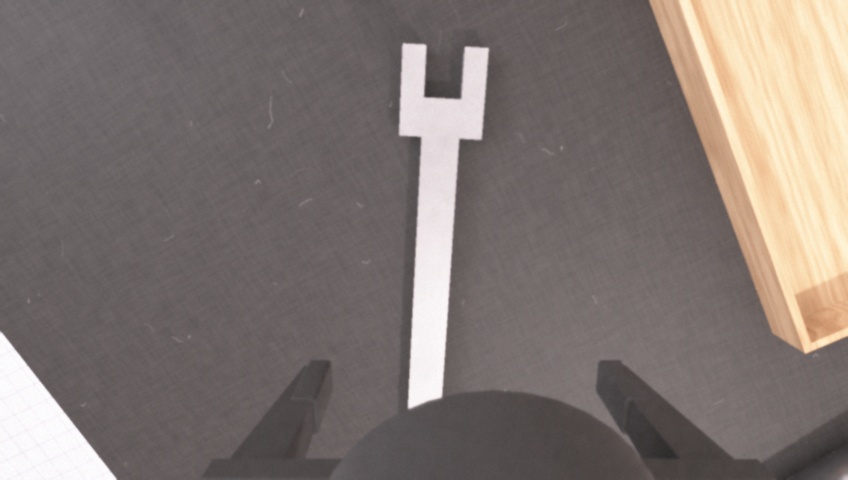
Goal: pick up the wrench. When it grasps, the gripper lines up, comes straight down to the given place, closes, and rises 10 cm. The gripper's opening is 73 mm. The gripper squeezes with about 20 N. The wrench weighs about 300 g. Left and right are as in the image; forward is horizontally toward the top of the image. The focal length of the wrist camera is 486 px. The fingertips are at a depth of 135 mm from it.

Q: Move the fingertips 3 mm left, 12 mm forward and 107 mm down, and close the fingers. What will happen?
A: It's held firmly, and lifts cleanly.

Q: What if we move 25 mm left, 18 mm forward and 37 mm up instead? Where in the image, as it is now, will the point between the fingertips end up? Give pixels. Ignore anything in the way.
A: [352, 388]

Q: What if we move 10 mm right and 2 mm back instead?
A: [500, 382]
